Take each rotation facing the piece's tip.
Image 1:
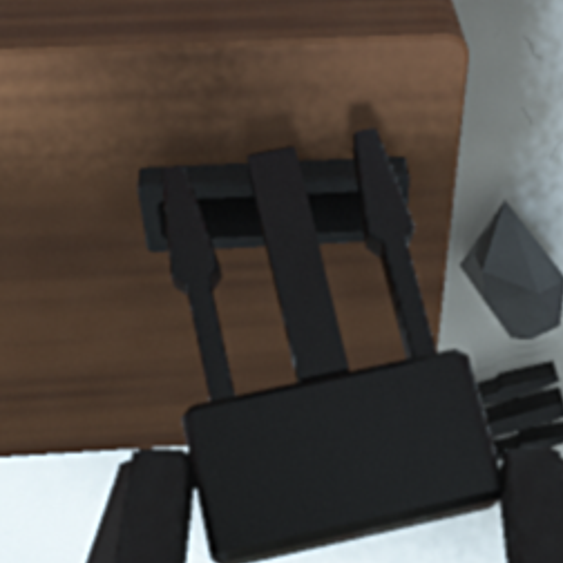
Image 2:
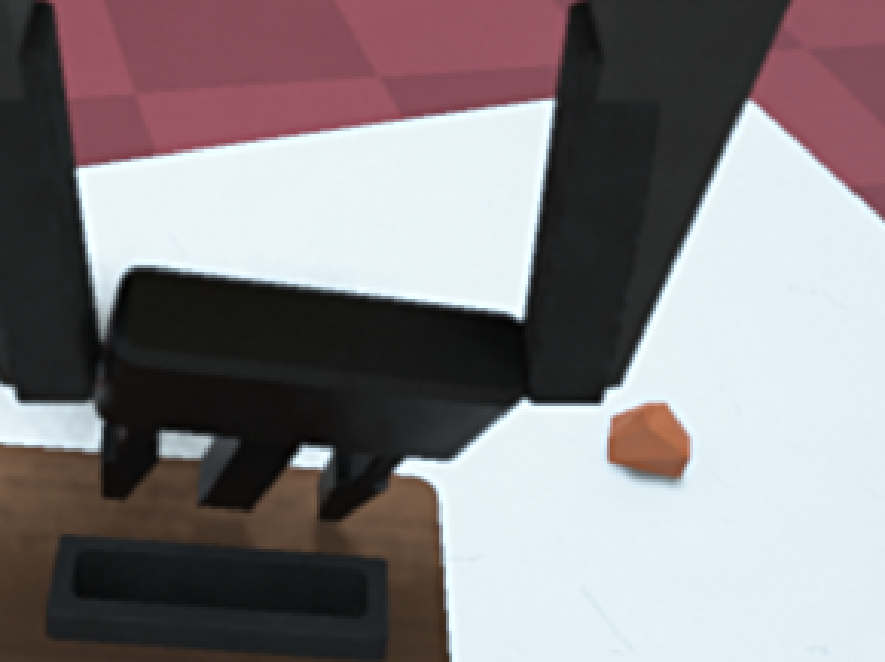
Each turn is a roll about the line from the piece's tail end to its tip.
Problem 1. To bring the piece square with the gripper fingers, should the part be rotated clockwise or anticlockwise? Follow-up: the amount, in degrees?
Clockwise, 2°
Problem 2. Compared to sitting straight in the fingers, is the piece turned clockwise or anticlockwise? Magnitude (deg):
Anticlockwise, 2°
